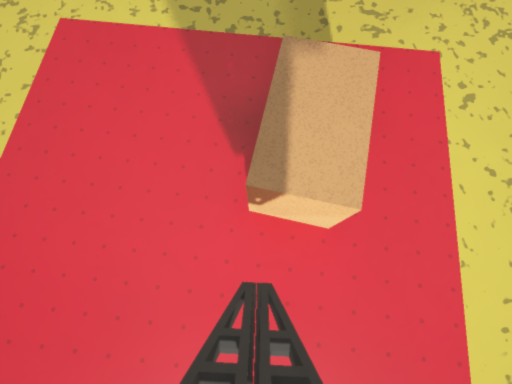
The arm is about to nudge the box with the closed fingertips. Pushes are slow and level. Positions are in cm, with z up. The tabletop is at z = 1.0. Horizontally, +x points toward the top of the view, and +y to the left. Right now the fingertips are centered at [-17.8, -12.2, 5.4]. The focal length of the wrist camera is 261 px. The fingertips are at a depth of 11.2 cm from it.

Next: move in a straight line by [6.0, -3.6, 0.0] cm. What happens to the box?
It slides, and turns counterclockwise by about 15° (seen from above).
